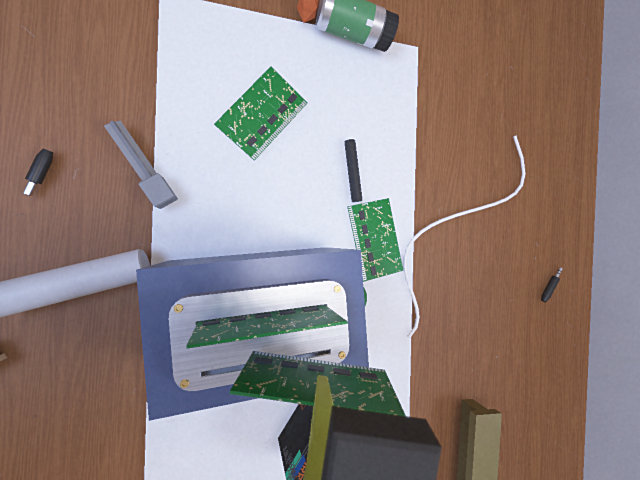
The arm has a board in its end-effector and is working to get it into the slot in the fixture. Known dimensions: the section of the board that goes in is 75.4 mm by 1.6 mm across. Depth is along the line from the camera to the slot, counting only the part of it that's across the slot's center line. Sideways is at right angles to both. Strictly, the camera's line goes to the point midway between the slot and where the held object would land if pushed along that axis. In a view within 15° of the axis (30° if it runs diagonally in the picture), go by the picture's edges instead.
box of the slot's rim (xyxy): [202, 350, 329, 376]
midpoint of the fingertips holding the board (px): (320, 386)
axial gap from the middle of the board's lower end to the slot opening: 16 mm
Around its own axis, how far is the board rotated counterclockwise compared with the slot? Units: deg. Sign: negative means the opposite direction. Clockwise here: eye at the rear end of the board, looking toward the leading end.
-12.5
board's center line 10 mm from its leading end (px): (318, 368)
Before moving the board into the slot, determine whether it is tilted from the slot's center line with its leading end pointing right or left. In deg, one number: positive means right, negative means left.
14.3
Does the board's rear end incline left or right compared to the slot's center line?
left
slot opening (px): (269, 362)
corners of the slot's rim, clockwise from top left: (202, 372), (328, 350), (329, 353), (202, 376)
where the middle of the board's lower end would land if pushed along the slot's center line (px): (312, 351)
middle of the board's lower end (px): (318, 361)
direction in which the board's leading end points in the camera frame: [-0.01, -0.02, 1.00]
